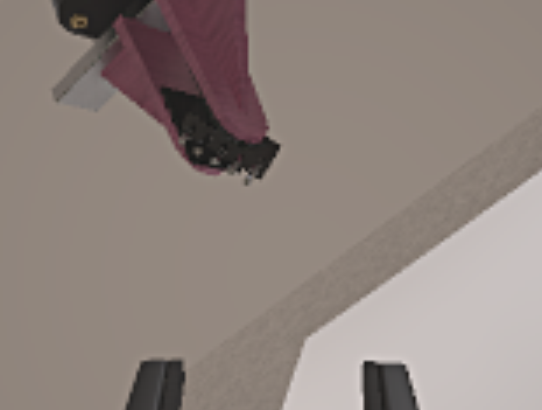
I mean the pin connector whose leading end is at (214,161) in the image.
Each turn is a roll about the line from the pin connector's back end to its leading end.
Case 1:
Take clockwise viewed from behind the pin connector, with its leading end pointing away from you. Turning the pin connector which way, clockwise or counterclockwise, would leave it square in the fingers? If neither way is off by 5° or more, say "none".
counterclockwise
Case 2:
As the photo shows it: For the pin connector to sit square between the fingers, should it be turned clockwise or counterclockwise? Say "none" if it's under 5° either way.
clockwise
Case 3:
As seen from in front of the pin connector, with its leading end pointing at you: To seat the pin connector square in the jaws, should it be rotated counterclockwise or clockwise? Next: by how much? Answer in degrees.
clockwise, 15°
